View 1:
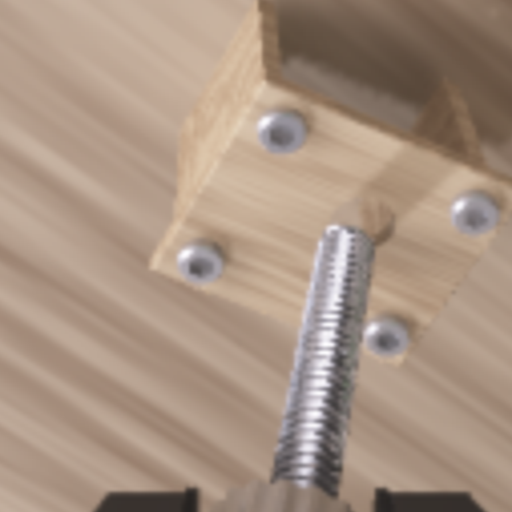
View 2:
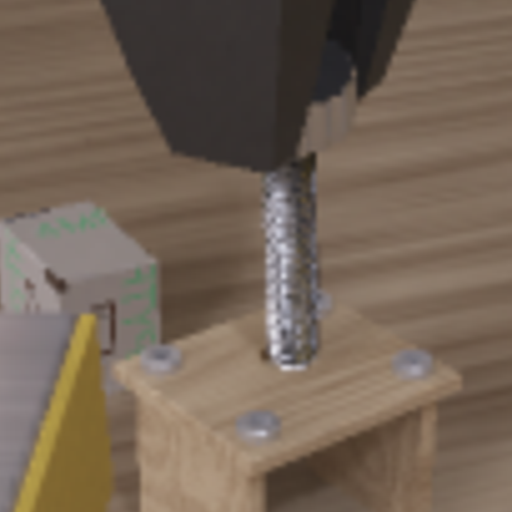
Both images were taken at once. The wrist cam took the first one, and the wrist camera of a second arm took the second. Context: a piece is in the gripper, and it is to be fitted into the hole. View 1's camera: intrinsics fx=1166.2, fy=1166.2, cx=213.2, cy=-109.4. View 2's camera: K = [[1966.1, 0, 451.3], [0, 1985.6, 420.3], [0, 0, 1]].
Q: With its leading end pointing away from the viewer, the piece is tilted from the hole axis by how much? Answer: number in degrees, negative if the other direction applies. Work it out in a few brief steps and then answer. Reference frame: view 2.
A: If it were straight, the piece would be seen about 61° from end-on
It's seen about 47° from end-on
Its rear end leans 61 - 47 = 14° toward the viewer, so its leading end points away from the viewer
=> 14
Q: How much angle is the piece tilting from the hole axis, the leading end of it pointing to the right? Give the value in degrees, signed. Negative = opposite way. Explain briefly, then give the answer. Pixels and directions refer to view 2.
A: Leading end at (294, 353)
30 mm back along its center line: (290, 201)
If it were straight, that would be at (296, 176)
The difference has a component of 6.2 px to the left
At about 6.81 px/mm, that's 6.2 / 6.81 = 0.9 mm
Its rear end leans asin(0.9 / 30) = 2° that way, so its leading end points to the right
=> 2
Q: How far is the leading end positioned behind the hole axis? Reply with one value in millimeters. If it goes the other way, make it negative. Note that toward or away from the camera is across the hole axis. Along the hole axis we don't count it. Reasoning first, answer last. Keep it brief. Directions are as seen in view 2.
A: View 2: leading end at (294, 353), hole at (289, 355)
View 1: leading end at (347, 244), hole at (362, 223)
Let g be the gap along the axis, d the offset away from view 2's camera, and s the offset to the right in view 2
s ≈ 0.8 mm
In view 2 it looks 0.3 mm out along the axis: 0.87 g + 0.49 d = 0.3
In view 1 it looks -2.6 mm across the axis (right is positive): 0.97 d + 0.24 s = -2.6
Solving: g = 2.0 mm, d = -2.9 mm
=> -2.9
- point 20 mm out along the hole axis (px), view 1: (381, 327)
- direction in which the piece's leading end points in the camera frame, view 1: [0.23, -0.44, 0.87]
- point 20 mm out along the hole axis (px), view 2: (290, 240)
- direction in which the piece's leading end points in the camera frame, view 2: [-0.04, 0.71, 0.71]
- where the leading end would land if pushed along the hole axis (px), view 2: (294, 364)
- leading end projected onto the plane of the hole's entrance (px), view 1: (346, 235)
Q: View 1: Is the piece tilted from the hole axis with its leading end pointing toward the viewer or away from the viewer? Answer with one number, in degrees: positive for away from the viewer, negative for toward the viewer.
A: -2
